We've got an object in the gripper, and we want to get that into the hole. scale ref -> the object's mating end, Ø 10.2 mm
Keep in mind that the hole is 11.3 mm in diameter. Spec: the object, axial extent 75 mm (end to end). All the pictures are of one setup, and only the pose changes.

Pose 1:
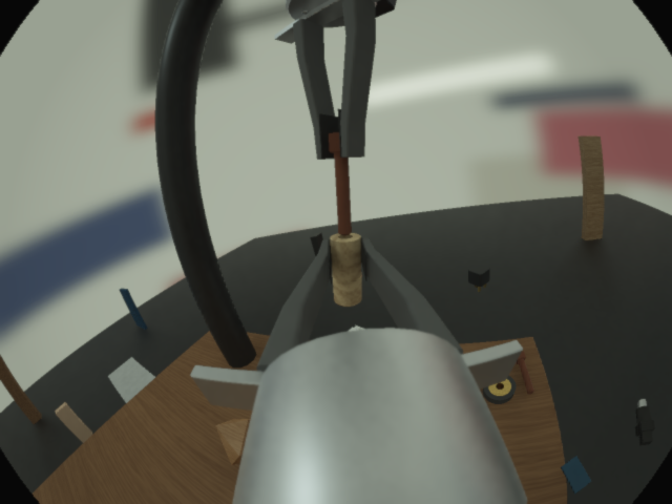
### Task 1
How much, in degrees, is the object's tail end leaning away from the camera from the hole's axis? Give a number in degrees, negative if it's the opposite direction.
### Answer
0
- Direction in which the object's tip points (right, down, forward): [0.05, 0.94, 0.34]

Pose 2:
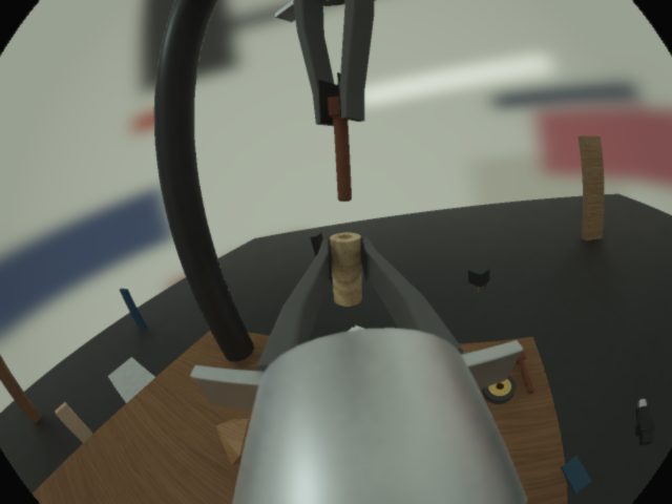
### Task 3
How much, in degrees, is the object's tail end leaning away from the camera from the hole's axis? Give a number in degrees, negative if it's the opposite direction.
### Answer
0
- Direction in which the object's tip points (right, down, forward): [0.05, 0.94, 0.34]

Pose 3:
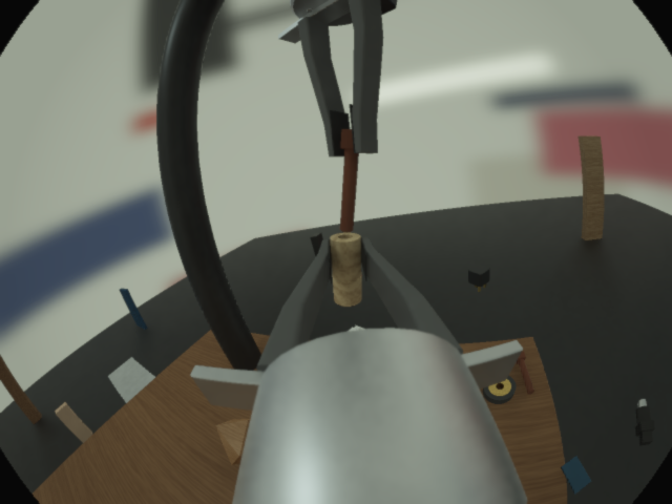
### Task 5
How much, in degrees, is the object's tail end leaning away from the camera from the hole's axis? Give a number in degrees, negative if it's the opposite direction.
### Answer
-5
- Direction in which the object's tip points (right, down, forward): [-0.05, 0.91, 0.42]

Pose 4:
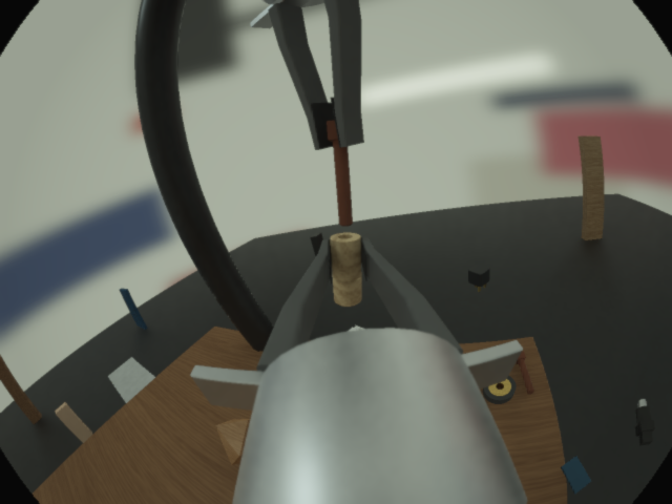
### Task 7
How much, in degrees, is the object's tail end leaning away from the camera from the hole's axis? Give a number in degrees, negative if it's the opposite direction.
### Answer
0
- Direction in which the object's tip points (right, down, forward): [0.08, 0.93, 0.35]

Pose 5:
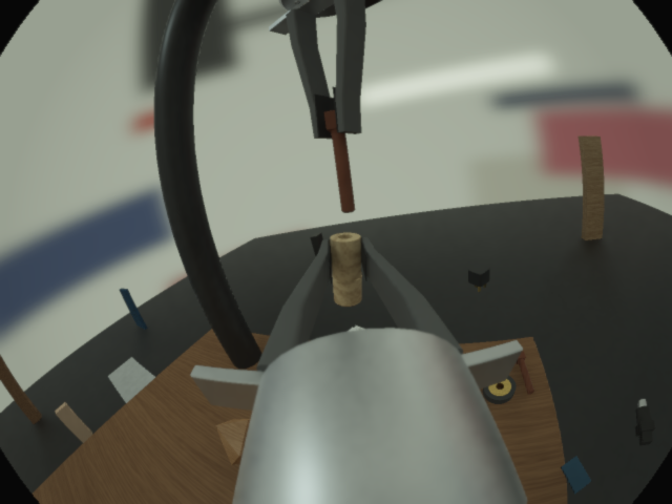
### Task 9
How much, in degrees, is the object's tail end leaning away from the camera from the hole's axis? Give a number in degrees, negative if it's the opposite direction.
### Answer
3
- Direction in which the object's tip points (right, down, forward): [0.13, 0.95, 0.29]

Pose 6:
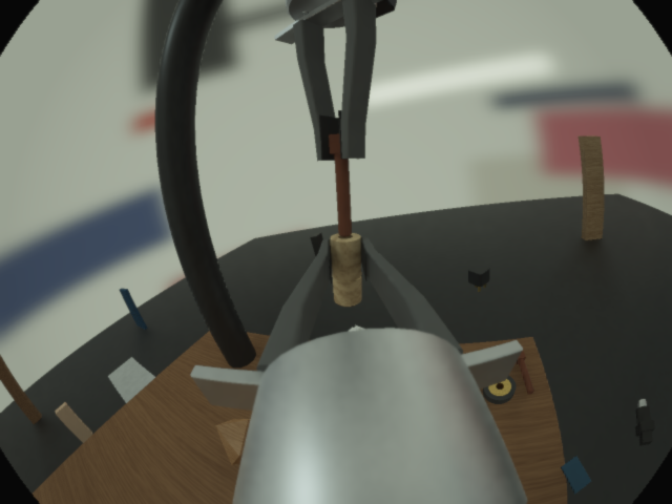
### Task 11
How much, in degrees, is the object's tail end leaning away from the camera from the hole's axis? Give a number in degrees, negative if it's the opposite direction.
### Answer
0
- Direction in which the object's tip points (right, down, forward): [0.05, 0.94, 0.34]

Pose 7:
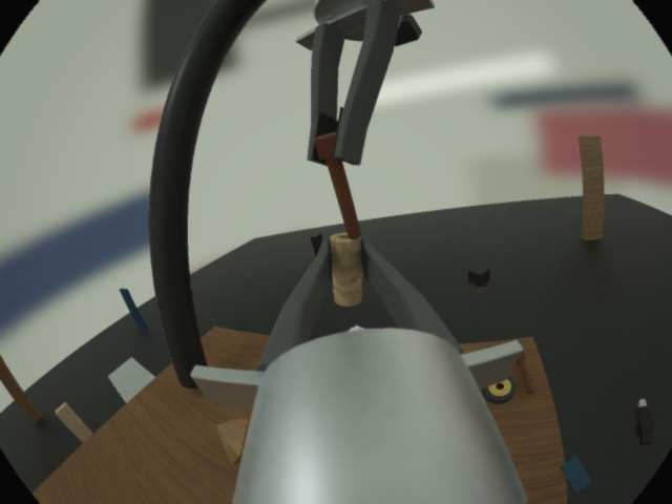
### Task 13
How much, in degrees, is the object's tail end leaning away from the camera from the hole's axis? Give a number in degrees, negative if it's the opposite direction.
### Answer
-13
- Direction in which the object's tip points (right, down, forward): [0.26, 0.81, 0.52]
